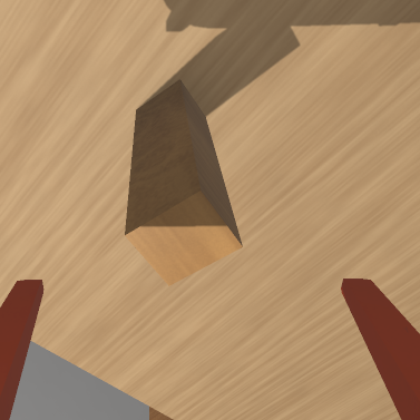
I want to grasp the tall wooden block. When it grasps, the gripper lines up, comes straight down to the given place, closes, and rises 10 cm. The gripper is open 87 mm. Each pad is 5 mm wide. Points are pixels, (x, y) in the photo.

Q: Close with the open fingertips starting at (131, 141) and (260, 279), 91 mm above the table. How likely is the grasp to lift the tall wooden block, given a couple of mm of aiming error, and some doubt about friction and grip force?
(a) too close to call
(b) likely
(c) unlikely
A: b
